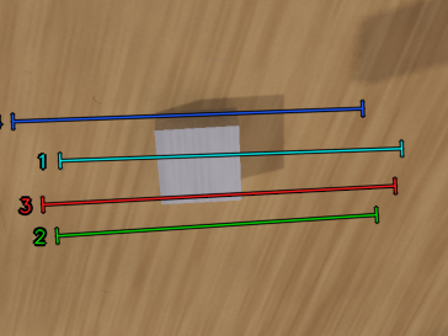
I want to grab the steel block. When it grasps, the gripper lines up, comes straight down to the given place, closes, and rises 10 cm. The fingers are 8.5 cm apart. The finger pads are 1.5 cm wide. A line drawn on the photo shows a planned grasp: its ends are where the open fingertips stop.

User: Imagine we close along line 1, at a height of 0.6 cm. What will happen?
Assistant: It's held firmly, and lifts cleanly.
